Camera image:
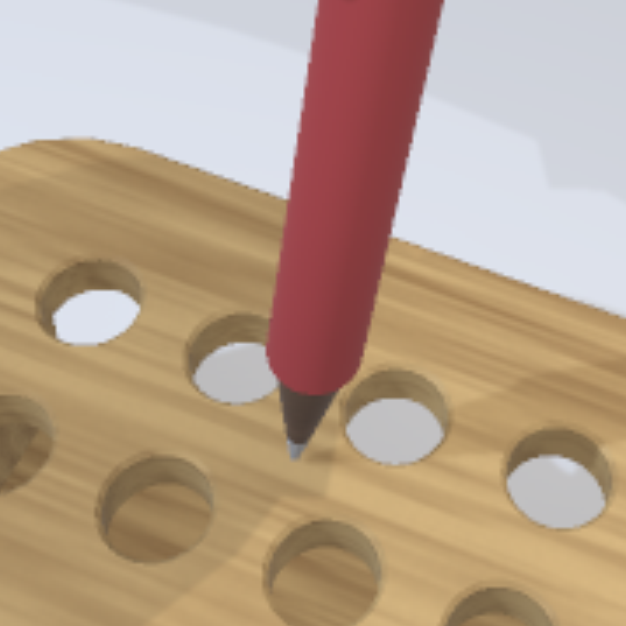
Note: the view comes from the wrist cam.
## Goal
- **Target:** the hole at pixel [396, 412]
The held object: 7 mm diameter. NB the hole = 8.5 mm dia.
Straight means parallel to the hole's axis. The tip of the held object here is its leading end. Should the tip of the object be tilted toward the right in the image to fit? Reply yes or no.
yes

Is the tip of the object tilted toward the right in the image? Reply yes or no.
no

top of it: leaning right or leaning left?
right

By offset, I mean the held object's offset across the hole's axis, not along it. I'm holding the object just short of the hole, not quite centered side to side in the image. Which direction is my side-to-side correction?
Rightward.

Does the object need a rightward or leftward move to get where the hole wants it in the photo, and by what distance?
Rightward, 8.1 mm

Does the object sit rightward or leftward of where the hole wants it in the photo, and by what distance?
Leftward, 8.1 mm

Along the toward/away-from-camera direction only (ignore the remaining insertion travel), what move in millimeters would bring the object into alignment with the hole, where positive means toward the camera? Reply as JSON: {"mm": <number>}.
{"mm": -4.3}

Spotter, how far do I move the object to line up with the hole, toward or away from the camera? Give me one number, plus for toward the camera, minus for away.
-4.3 mm

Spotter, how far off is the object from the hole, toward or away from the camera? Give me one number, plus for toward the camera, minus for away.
+4.3 mm
